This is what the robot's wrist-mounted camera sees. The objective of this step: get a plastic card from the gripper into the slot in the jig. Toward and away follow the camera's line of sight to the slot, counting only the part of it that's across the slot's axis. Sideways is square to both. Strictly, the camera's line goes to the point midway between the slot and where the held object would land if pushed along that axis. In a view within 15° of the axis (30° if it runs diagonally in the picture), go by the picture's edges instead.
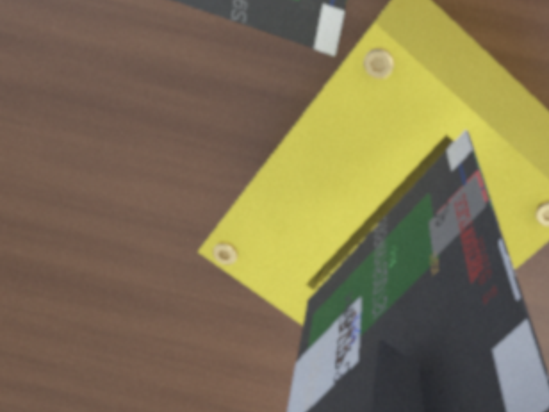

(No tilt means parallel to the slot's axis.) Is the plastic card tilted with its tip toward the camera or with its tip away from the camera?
It's tilted 6.7° with its tip away from the camera.
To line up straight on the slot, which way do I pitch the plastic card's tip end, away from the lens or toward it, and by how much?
Toward the lens, 6.7°
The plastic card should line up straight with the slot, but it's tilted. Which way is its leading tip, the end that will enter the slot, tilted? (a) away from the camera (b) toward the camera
a
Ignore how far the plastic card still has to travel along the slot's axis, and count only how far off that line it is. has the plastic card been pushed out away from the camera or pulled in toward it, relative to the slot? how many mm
pulled in toward the camera, 7 mm
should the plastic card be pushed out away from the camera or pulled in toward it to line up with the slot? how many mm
pushed out away from the camera, 7 mm
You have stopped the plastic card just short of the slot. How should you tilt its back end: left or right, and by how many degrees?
Left, 8.3°
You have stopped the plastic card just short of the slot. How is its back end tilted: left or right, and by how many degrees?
Right, 8.3°
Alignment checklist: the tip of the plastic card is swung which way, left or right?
left
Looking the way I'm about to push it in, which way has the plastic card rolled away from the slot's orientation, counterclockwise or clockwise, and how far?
Clockwise, 1.6°.
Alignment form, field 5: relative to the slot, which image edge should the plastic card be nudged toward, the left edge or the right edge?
Left edge
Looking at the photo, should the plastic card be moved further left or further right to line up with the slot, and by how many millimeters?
Further left, 2 mm
